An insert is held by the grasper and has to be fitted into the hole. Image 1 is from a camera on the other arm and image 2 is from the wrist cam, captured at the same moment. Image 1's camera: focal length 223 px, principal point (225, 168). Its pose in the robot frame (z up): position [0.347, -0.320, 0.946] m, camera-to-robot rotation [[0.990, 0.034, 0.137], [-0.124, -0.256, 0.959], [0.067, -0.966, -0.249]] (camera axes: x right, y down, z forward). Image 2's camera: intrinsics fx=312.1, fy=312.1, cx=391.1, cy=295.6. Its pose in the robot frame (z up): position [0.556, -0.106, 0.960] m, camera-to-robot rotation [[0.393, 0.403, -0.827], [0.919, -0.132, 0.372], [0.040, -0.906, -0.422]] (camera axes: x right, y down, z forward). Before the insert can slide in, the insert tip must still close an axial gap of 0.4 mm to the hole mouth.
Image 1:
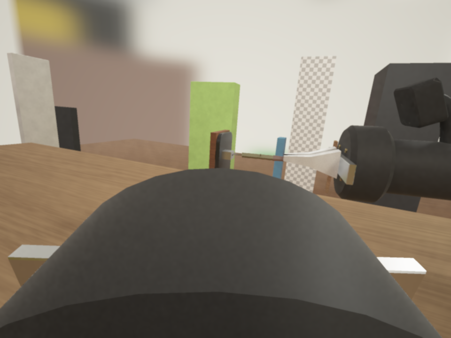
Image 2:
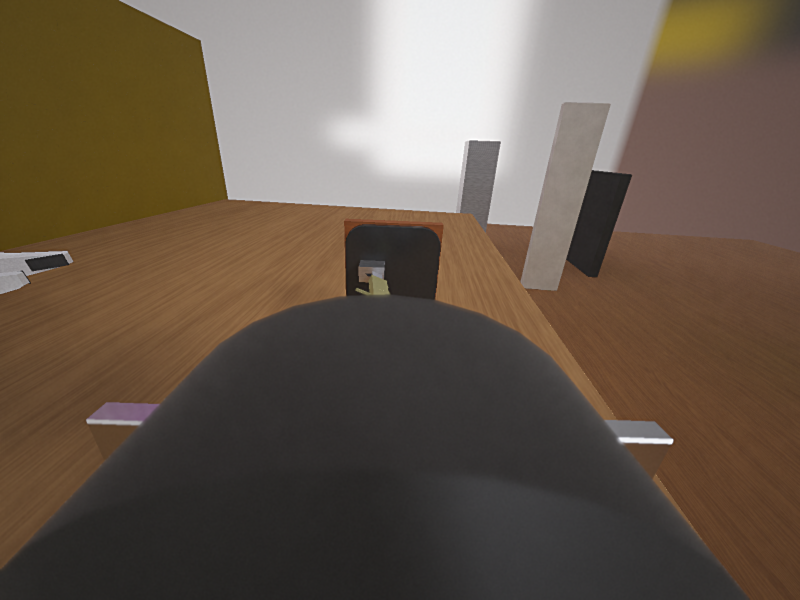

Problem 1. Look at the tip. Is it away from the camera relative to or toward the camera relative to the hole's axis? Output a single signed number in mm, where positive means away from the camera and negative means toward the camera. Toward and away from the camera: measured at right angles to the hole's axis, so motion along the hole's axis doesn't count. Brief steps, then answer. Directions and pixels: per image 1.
Image 1: tip at (233, 154), hole at (232, 155)
Image 2: tip at (376, 273), hole at (371, 274)
Let g be the gap along the axis, d the offset away from image 1's camera, and s the offset downward in image 1
s ≈ -1.5 mm
In image 1 it looks 1.1 mm out along the axis: 0.97 g + 0.23 d = 1.1
In image 2 it looks 3.0 mm across the axis (right is positive): 1.0 d - 0.04 s = 3.0
Solving: g = 0.4 mm, d = 2.9 mm
=> 2.9
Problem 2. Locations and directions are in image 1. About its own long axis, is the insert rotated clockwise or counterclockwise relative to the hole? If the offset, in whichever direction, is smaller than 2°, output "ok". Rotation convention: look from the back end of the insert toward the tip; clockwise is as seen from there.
Clockwise
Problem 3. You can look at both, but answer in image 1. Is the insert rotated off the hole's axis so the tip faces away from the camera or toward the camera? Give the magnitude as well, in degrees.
Toward, 5°
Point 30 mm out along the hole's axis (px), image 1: (256, 158)
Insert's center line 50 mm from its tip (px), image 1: (273, 158)
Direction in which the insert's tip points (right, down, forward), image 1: [-0.98, -0.11, 0.16]
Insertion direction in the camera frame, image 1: [-0.96, -0.13, 0.26]
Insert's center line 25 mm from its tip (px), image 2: (379, 291)
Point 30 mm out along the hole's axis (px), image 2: (367, 296)
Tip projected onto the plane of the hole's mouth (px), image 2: (376, 273)
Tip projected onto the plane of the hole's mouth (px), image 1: (233, 154)
